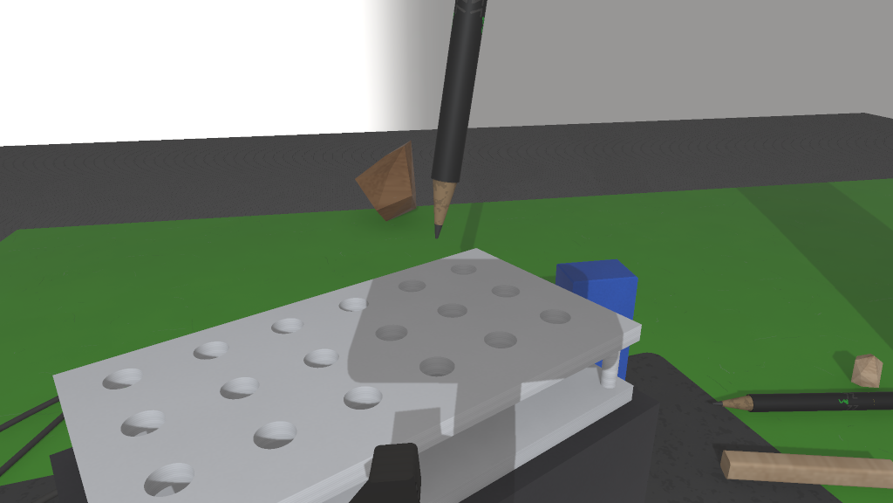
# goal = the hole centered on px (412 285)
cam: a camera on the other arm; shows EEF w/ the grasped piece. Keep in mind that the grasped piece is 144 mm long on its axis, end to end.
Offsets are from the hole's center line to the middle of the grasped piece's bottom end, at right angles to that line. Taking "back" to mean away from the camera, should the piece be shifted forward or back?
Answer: back
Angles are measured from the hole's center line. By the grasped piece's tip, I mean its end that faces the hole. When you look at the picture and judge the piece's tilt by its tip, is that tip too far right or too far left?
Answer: The tip is too far left.
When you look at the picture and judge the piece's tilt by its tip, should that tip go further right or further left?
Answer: The tip should go further right.
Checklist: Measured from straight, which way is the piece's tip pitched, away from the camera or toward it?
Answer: The tip is pitched 5.9° toward the camera.
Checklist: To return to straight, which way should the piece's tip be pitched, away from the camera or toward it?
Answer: The tip should be pitched 5.9° away from the camera.
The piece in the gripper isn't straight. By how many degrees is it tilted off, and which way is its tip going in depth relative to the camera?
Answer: 5.9°, tip toward the camera
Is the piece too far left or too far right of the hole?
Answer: right
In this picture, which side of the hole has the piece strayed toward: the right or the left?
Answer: It has strayed toward the right.
